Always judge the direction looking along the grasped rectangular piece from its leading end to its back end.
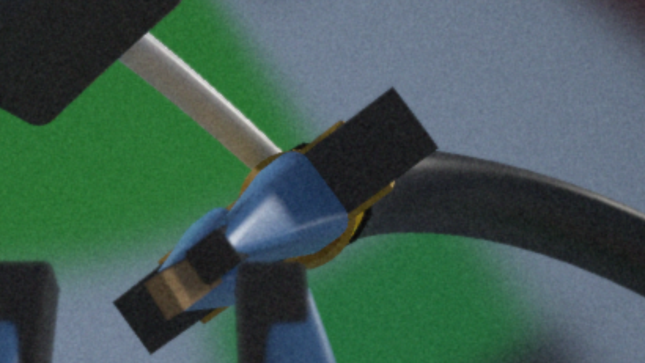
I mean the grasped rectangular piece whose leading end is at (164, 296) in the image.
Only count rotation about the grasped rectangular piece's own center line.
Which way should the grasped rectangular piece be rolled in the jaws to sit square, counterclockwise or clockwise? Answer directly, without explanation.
counterclockwise
